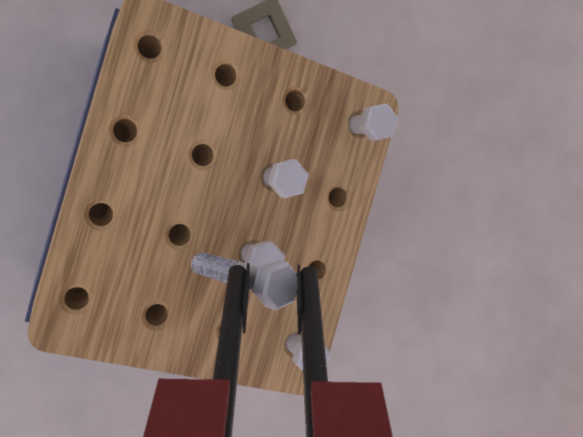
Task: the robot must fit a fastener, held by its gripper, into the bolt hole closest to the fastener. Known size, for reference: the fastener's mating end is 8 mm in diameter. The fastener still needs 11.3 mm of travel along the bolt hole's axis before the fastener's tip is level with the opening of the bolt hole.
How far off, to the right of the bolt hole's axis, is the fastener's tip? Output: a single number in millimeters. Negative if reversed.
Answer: 4.8
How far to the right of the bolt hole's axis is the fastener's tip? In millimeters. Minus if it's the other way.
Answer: 4.8
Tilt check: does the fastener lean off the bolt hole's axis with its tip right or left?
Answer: left
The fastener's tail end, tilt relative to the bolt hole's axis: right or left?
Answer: right
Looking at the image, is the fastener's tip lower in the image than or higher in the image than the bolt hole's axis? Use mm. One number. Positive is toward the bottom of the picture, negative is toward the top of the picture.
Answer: 8.7
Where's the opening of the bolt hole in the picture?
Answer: (180, 235)
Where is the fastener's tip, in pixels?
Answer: (200, 263)
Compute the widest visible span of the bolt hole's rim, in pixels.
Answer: 23 px
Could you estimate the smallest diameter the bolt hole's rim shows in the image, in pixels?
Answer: 22 px
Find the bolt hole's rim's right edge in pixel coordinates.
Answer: (191, 234)
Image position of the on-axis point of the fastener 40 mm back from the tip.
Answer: (267, 282)
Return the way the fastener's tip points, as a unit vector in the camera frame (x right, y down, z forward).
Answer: [-0.62, -0.08, 0.78]
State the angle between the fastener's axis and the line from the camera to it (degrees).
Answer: 31°
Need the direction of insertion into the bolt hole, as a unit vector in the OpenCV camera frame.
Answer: [-0.35, -0.10, 0.93]
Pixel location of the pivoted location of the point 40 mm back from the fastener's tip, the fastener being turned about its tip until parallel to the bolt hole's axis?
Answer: (229, 286)
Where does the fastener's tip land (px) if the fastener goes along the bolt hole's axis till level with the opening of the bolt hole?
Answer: (193, 258)
